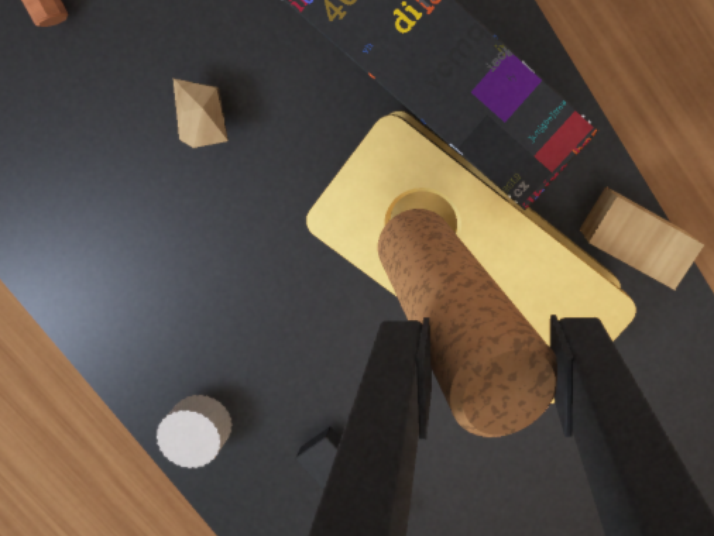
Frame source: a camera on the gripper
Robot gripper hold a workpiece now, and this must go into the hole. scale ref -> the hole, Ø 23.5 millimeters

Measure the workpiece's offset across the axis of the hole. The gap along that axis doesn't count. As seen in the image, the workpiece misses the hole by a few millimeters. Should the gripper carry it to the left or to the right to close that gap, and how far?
To the right, 1 mm
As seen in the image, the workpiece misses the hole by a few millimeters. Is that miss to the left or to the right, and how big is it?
To the left, 1 mm
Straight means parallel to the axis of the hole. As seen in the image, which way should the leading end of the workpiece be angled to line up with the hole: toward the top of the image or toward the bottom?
bottom
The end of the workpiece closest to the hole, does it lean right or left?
It leans left.
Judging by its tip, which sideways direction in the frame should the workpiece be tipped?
Right
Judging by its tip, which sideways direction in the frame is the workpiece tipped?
Left
